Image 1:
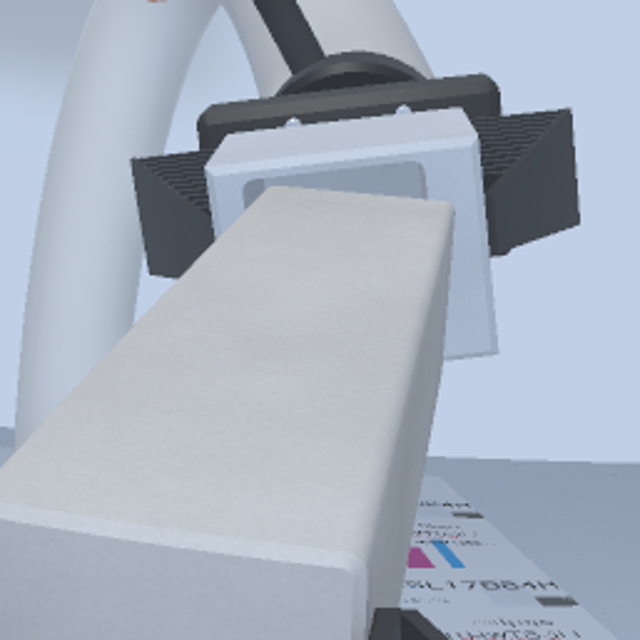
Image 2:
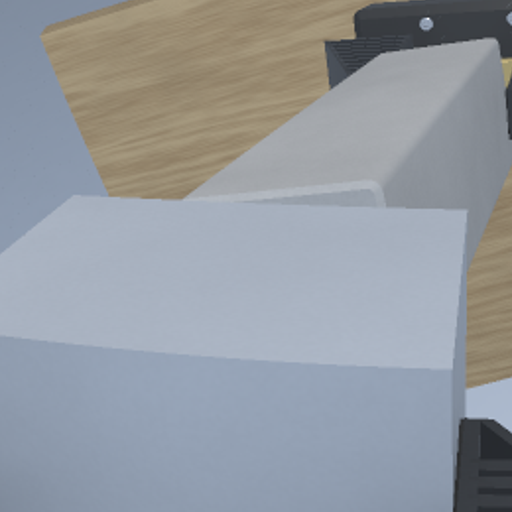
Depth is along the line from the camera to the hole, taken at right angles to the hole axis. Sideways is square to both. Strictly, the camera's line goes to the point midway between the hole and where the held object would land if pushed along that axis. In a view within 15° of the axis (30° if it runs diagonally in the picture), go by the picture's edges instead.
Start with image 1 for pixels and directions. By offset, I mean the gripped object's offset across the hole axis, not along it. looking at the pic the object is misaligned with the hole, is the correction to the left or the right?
to the left
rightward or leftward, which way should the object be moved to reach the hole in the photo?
leftward
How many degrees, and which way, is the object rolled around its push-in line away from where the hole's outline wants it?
10° clockwise.
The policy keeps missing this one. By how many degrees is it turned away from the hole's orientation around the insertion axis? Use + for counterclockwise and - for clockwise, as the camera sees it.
-10°
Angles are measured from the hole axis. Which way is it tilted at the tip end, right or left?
right
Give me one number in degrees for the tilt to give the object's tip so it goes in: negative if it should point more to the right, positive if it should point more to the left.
+8°
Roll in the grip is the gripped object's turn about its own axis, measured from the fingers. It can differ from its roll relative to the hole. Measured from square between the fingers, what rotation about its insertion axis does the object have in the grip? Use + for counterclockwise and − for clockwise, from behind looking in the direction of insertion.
-4°
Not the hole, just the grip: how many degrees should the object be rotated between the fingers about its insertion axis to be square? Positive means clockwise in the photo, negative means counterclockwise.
-4°
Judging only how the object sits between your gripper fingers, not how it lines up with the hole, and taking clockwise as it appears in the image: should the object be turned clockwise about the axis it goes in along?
No
